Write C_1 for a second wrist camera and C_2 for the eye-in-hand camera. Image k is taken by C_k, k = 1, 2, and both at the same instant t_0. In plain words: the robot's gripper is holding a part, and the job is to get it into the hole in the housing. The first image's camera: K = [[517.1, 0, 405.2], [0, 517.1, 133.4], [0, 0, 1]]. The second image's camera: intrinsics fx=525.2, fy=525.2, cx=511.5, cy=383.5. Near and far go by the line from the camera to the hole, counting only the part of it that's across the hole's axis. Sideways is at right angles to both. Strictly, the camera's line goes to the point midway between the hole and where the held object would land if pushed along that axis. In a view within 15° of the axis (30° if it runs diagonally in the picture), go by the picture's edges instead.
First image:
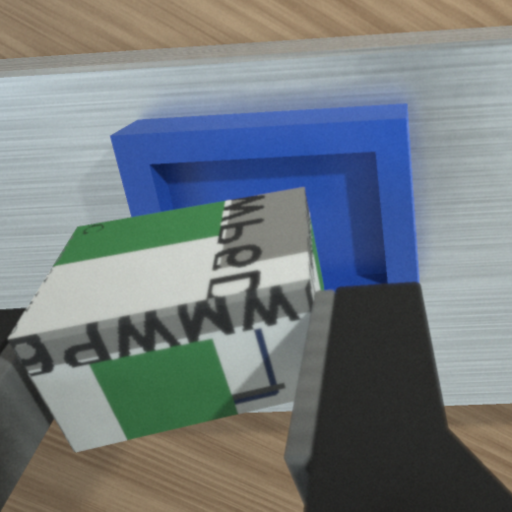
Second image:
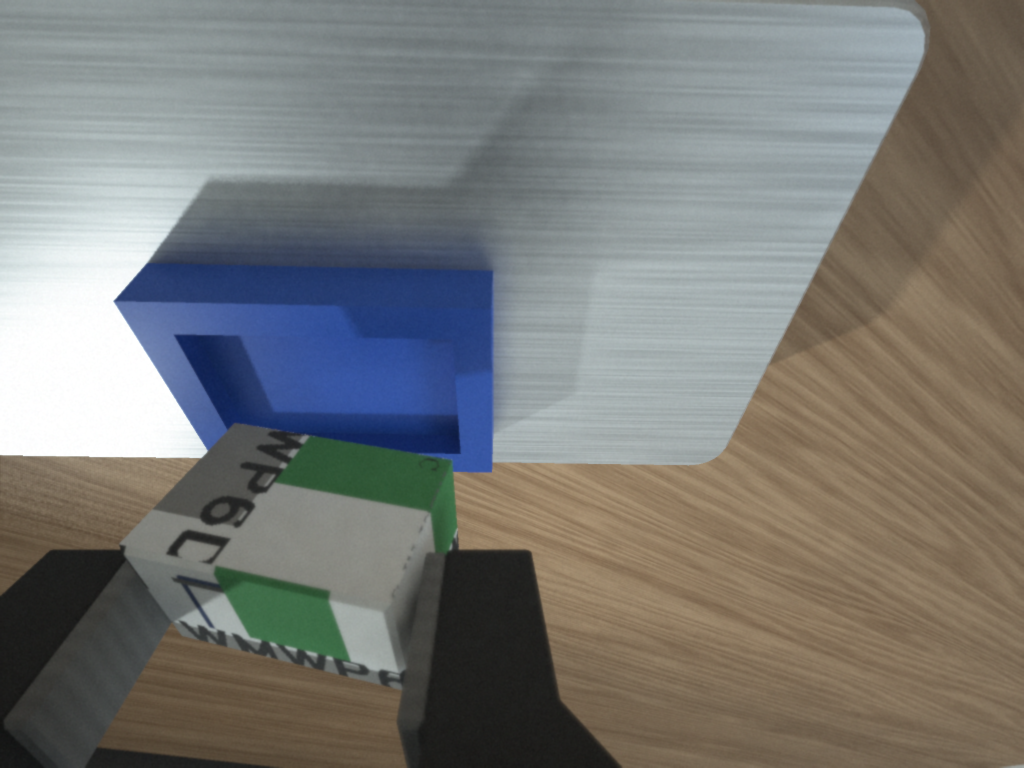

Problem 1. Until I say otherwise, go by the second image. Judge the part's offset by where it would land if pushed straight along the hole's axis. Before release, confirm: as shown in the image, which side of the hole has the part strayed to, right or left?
Right

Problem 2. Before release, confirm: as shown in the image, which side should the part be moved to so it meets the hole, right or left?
Left

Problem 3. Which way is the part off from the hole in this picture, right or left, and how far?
Right, 5.9 mm

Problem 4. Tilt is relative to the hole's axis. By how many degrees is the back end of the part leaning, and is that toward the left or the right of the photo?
14.3°, toward the left.

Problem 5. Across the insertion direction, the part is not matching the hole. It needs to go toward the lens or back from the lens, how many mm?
Toward the lens, 0.9 mm.

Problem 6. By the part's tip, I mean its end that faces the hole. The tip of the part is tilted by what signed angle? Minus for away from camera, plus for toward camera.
-2.8°
